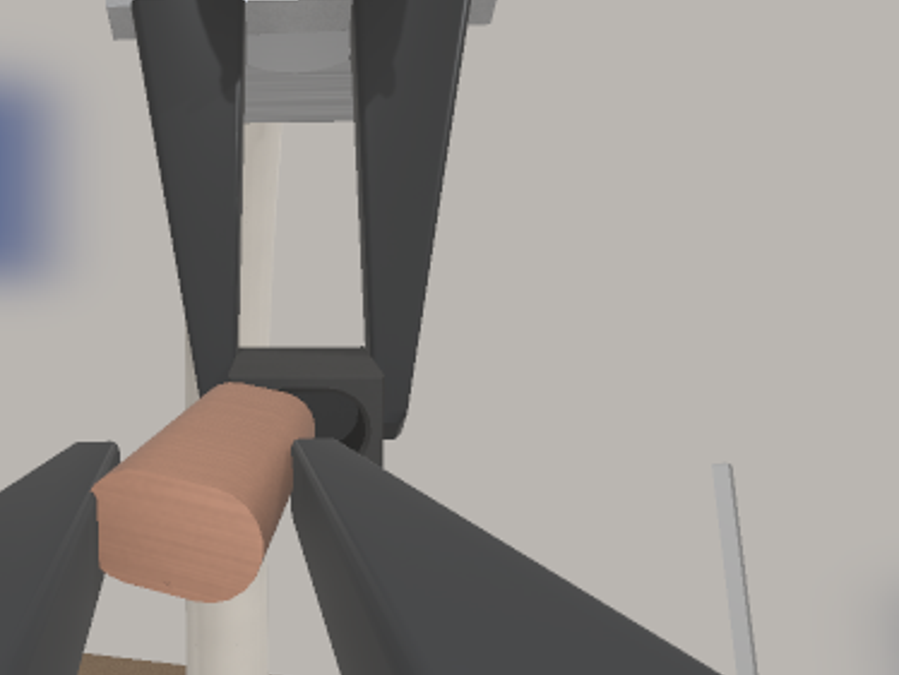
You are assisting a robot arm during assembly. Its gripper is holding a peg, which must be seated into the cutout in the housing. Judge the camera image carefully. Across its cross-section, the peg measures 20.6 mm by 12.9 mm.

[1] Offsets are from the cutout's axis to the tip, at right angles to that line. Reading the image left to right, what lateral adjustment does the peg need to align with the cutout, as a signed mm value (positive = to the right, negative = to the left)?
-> +8.6 mm
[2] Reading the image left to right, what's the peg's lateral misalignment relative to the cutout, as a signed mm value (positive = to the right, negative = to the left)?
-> -8.6 mm
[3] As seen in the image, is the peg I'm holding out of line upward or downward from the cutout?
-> upward
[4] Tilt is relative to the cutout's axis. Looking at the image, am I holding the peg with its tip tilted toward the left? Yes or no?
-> No
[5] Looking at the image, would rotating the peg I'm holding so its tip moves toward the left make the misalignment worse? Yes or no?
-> No
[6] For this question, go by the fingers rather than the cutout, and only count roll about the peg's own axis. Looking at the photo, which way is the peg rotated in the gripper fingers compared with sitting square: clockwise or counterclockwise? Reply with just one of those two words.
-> clockwise
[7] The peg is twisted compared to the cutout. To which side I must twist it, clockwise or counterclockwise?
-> Counterclockwise
